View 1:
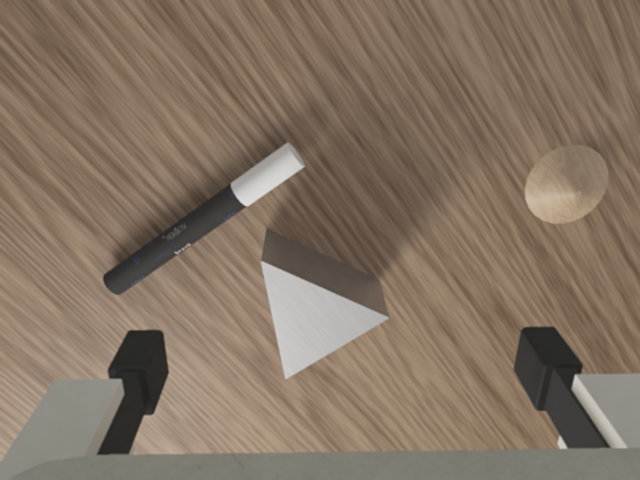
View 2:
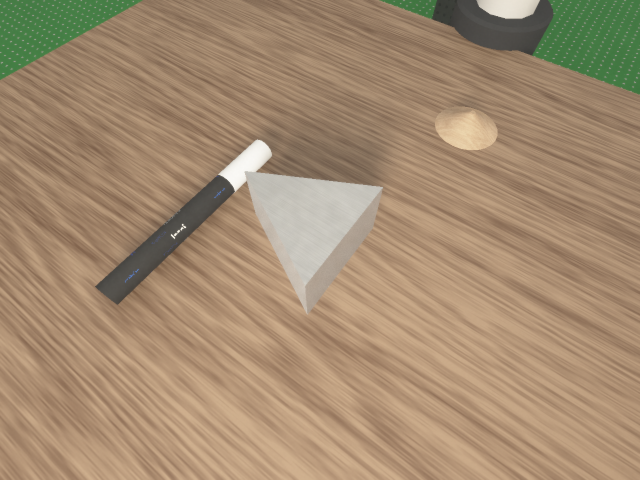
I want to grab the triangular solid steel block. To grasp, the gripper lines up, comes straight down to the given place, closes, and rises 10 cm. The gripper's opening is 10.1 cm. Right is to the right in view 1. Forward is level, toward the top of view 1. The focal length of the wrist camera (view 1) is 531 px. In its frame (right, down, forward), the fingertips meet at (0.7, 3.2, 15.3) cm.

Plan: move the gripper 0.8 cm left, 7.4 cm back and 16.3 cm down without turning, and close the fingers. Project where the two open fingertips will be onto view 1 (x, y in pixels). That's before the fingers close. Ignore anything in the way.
(230, 291) and (392, 290)

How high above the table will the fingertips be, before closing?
0.9 cm

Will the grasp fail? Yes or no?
No

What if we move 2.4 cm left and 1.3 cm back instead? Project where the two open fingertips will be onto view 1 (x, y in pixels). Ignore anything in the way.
(91, 390) and (430, 386)

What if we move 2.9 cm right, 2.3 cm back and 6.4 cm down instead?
(281, 302) and (522, 301)

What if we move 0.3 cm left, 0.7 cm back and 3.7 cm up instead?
(117, 477) and (556, 470)

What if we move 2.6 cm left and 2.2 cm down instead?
(103, 311) and (414, 309)
